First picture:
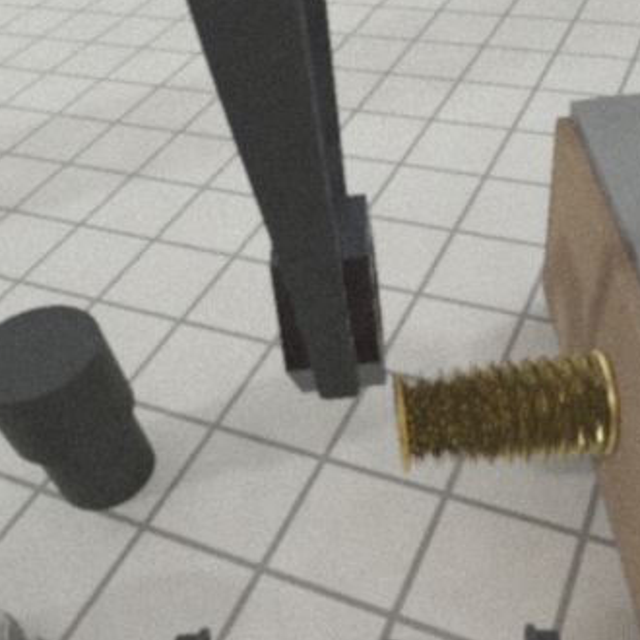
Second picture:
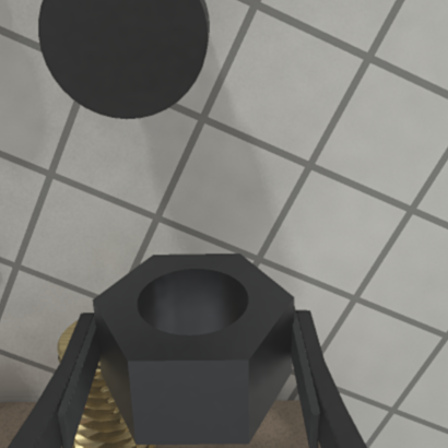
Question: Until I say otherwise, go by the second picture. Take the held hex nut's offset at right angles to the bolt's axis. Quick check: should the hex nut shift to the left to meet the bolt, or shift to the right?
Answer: It should shift to the left.
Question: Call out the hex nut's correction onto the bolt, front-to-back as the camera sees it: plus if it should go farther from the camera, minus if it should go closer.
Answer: +20.4 mm
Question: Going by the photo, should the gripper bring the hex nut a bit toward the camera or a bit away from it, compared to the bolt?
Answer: A bit away from the camera, 20.4 mm.
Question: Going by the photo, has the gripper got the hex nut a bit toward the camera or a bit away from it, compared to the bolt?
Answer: A bit toward the camera, 20.4 mm.
